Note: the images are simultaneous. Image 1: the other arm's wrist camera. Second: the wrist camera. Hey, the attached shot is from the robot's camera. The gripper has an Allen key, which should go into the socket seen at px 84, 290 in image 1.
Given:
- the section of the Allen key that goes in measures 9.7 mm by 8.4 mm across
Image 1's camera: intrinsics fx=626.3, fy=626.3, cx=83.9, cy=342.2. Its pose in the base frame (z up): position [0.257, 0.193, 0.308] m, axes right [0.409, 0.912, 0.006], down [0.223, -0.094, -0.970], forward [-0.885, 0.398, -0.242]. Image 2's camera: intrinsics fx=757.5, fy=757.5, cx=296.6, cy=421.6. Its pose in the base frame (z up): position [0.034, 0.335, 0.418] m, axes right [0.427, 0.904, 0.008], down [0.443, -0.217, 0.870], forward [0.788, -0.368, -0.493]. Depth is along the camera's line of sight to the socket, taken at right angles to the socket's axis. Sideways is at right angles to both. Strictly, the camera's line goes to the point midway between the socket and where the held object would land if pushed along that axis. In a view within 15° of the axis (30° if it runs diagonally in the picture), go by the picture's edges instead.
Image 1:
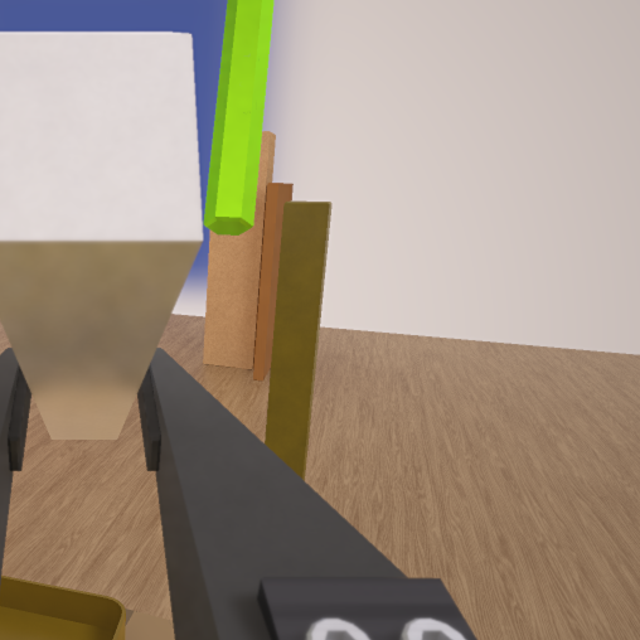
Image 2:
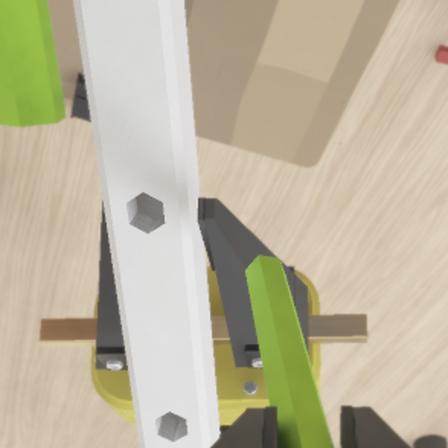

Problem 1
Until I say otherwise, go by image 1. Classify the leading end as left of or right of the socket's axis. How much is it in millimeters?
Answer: Right, 29 mm
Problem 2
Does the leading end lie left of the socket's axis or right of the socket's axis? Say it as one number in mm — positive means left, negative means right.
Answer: -29
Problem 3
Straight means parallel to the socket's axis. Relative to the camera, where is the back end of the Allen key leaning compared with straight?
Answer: Toward the camera
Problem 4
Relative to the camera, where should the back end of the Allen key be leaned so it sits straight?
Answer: Away from the camera
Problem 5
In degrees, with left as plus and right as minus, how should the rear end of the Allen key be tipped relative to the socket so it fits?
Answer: +8°
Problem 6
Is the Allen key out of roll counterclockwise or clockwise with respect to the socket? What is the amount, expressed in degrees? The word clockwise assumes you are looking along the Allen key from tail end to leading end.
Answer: Counterclockwise, 17 degrees
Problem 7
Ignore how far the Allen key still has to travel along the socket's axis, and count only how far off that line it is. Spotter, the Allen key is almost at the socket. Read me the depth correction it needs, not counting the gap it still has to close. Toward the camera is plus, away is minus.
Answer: -8 mm
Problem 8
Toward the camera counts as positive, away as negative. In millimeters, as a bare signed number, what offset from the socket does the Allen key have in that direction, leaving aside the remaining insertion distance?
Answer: 8
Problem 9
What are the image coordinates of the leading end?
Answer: (227, 228)
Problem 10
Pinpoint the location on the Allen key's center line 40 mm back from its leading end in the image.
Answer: (245, 48)
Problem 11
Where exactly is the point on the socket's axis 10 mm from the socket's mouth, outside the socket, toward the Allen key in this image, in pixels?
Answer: (84, 247)
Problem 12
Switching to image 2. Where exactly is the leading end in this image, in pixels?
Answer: (265, 272)
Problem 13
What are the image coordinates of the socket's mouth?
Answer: (145, 213)
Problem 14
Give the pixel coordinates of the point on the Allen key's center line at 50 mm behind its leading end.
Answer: (292, 387)
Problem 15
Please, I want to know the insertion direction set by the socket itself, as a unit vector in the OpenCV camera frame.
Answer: [0.01, -0.51, 0.86]
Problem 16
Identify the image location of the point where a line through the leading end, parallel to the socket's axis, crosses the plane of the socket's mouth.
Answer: (266, 259)
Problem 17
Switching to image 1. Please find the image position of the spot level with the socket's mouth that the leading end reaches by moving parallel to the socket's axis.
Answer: (230, 269)
